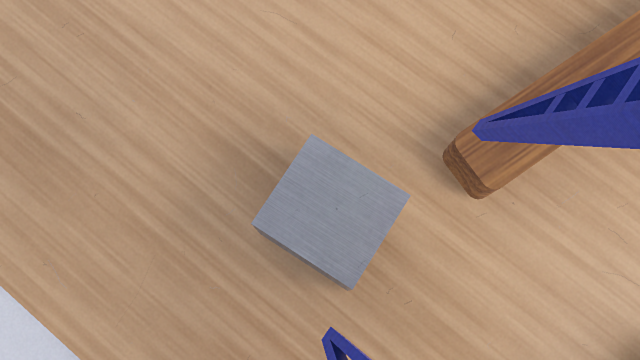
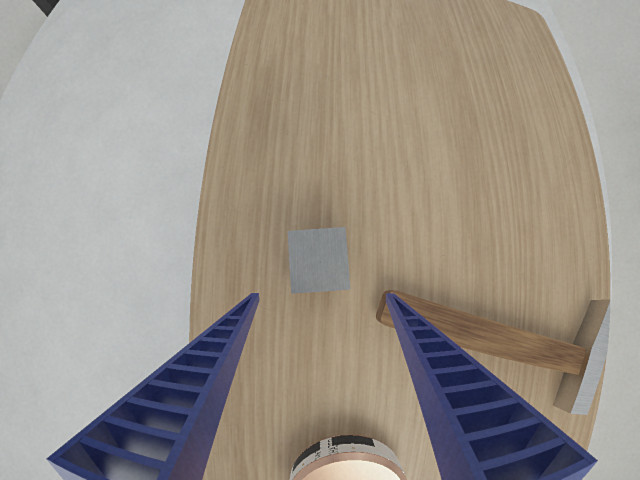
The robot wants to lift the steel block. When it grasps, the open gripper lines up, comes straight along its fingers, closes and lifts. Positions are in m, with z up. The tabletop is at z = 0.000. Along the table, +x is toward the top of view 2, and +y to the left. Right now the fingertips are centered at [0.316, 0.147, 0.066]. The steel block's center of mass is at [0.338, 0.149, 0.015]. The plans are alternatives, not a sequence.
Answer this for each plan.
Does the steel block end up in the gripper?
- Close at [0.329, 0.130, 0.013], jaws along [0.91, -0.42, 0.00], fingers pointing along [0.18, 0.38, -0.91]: No.
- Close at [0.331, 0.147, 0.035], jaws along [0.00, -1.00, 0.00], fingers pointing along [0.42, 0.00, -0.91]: No.
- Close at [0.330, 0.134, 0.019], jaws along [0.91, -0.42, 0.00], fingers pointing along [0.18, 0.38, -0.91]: No.
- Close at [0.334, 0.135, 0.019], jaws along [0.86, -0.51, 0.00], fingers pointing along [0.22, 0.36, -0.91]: No.
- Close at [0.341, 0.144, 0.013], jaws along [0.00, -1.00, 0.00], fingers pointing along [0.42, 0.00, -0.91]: Yes.
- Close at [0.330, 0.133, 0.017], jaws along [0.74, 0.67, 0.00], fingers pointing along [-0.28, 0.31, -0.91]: No.
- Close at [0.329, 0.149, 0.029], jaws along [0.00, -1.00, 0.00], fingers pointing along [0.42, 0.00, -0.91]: Yes.
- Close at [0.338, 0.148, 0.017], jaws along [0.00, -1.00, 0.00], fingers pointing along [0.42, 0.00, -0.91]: Yes.
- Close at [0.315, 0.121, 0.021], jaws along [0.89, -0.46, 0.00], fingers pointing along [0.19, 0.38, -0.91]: No.
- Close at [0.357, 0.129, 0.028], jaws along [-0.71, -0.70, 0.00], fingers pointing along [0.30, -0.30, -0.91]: No.
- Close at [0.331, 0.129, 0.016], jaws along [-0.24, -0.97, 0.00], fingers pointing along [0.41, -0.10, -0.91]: No.
